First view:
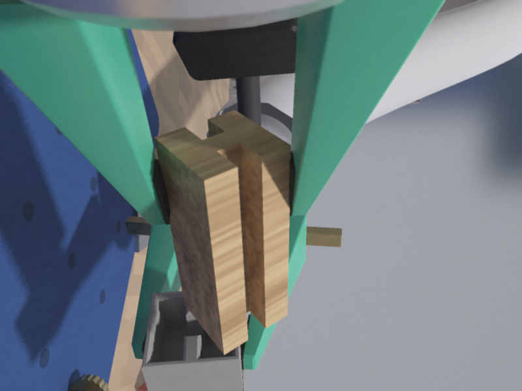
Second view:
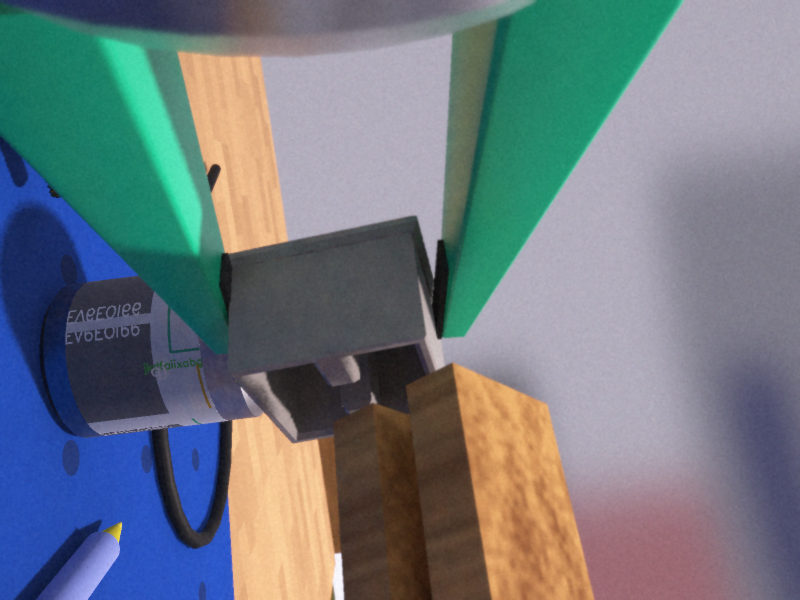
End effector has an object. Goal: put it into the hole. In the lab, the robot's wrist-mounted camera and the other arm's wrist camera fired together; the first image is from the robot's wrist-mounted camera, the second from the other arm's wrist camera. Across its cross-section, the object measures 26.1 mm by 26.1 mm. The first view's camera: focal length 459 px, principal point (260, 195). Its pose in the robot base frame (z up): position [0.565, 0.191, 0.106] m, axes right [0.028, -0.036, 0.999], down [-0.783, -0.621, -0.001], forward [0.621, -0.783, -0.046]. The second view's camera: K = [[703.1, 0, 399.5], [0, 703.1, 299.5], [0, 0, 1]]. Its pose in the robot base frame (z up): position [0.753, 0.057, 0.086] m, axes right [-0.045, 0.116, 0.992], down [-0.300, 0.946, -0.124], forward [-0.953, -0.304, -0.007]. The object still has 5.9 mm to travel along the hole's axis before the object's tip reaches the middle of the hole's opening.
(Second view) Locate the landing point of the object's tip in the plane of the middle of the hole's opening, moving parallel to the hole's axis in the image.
(436, 381)
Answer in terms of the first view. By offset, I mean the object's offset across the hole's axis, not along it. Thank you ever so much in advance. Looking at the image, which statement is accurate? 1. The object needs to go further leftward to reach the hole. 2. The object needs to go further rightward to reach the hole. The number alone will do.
1
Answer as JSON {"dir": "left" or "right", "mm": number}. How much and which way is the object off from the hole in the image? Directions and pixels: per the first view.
{"dir": "right", "mm": 15.4}
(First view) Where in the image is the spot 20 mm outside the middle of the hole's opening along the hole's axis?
(186, 285)
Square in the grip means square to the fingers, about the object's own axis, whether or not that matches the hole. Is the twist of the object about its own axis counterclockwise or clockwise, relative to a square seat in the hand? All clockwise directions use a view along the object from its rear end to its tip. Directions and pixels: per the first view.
counterclockwise
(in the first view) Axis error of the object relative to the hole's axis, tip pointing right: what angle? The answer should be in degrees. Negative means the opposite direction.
0
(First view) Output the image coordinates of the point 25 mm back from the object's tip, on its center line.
(230, 258)
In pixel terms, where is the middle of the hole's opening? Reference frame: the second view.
(350, 397)
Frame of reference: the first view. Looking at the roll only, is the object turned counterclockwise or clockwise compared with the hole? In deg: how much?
32 degrees counterclockwise
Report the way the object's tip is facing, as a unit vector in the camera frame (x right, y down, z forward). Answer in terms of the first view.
[0.02, 0.80, 0.60]
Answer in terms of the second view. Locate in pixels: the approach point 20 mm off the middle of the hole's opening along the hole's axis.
(359, 509)
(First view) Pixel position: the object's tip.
(235, 309)
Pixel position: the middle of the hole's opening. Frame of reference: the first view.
(192, 323)
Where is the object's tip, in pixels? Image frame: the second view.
(441, 413)
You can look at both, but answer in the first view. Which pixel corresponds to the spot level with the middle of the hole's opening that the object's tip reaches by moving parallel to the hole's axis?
(236, 320)
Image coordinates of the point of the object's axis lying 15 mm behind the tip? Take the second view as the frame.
(454, 500)
